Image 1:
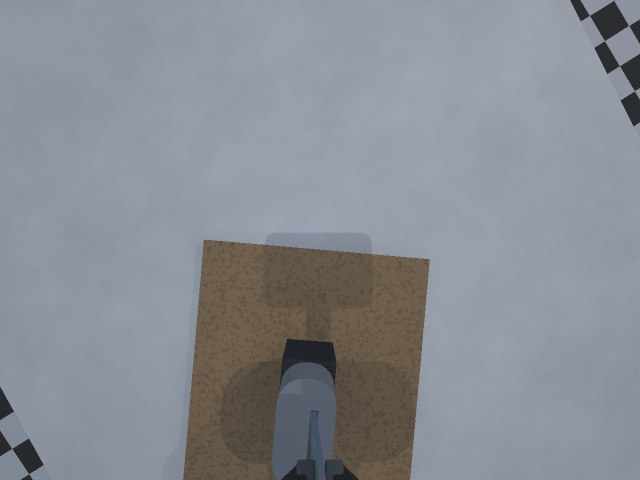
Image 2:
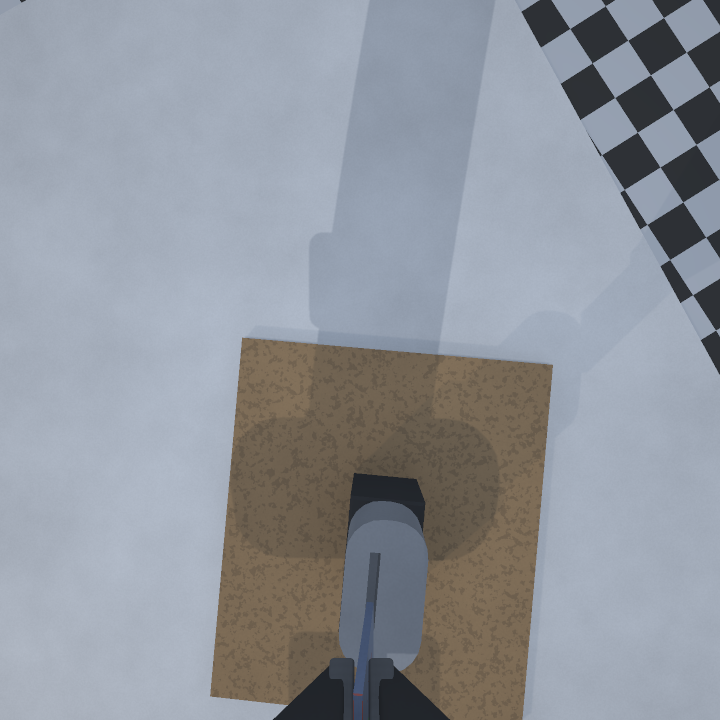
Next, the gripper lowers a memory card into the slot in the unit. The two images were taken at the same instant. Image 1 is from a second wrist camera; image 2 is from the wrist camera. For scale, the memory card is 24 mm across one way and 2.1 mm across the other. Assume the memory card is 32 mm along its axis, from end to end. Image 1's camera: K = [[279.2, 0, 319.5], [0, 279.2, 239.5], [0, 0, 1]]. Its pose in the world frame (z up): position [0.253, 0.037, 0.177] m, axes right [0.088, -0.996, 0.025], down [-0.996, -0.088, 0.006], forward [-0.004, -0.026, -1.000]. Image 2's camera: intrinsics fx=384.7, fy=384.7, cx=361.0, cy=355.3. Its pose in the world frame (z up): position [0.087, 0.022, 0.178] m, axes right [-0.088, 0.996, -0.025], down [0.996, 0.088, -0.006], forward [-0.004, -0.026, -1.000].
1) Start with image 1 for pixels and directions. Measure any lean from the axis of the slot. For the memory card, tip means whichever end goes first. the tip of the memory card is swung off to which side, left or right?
left
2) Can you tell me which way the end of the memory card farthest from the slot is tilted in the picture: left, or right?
Right
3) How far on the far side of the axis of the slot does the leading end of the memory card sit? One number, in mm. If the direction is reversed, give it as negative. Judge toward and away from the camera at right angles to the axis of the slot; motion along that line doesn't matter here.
-7.7
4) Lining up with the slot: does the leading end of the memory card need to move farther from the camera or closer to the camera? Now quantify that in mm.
farther, 7.7 mm
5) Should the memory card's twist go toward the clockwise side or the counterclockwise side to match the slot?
clockwise
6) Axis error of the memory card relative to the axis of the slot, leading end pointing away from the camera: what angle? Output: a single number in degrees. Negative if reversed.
-0.3
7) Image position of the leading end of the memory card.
(313, 440)
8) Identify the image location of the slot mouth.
(312, 438)
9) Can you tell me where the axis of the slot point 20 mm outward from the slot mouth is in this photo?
(312, 475)
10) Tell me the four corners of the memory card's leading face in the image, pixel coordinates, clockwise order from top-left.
(311, 411), (316, 411), (316, 469), (311, 470)
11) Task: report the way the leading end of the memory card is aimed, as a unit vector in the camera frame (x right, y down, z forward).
[-0.11, -0.01, 0.99]
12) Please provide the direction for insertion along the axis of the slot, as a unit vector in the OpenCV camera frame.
[-0.03, -0.01, 1.00]
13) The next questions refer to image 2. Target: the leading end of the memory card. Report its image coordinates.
(370, 642)
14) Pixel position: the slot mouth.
(372, 591)
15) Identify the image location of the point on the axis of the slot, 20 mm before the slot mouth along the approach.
(372, 635)
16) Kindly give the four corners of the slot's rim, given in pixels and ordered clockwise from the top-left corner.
(370, 552), (380, 553), (374, 630), (363, 629)
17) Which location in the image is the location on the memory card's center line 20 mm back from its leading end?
(363, 701)
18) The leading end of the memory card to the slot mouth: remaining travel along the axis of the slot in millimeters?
12.3 mm
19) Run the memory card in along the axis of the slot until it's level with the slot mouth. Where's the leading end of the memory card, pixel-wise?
(370, 614)
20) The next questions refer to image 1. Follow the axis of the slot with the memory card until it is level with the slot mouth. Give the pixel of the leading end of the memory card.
(313, 421)
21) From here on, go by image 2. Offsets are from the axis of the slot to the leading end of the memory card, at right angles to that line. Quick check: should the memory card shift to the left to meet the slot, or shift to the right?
It should shift to the right.
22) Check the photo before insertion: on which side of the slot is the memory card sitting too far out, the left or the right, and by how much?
The left, 0.6 mm
